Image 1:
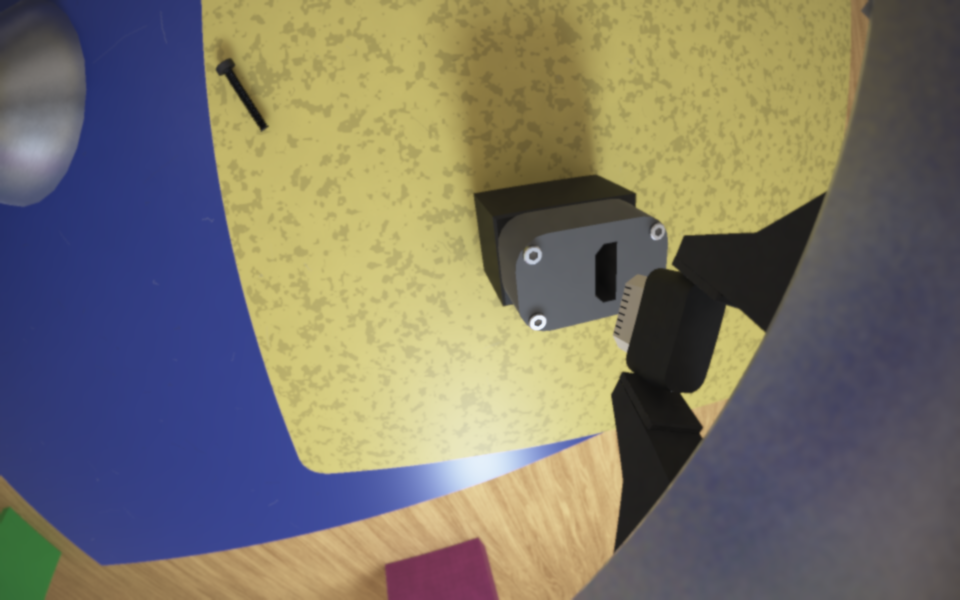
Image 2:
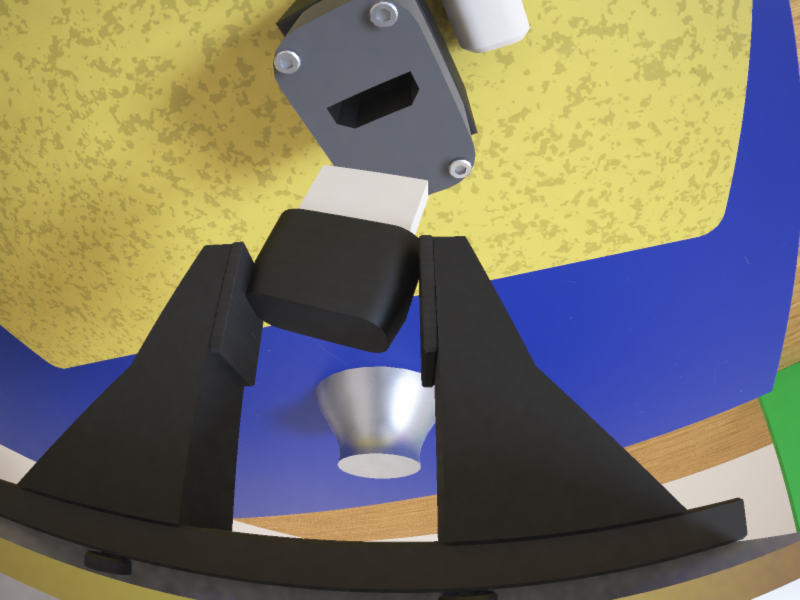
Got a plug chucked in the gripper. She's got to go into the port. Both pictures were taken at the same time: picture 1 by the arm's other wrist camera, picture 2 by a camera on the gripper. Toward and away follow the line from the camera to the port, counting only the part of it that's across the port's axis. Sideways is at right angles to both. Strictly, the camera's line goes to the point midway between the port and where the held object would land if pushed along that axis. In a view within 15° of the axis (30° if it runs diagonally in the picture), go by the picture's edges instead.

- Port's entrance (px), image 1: (606, 273)
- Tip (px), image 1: (630, 311)
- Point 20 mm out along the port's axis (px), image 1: (636, 302)
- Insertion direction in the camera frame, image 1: [-0.19, -0.45, 0.87]
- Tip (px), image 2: (376, 184)
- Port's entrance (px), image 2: (375, 103)
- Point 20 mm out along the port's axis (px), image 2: (370, 148)
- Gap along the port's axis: 0.025 m
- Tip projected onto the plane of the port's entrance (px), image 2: (380, 122)
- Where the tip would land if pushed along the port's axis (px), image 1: (591, 273)

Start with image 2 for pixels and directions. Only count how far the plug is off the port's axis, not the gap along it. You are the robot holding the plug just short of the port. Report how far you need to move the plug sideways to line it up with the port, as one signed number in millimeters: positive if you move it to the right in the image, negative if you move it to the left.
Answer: -2 mm

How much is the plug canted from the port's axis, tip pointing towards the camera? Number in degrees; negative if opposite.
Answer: 10

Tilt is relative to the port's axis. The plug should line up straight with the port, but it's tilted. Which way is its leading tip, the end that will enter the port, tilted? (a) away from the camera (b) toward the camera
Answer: b

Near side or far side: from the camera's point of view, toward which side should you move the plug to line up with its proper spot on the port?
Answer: Near side

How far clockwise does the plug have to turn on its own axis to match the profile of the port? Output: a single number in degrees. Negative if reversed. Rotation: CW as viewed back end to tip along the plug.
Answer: -23

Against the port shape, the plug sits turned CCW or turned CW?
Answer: CW

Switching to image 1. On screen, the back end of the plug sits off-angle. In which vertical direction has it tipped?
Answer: Up

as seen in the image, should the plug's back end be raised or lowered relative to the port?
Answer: it should be lowered.

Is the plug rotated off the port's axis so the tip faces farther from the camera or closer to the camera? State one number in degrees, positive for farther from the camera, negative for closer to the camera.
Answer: 14

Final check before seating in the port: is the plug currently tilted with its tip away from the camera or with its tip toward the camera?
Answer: It is tilted with its tip 14° away from the camera.
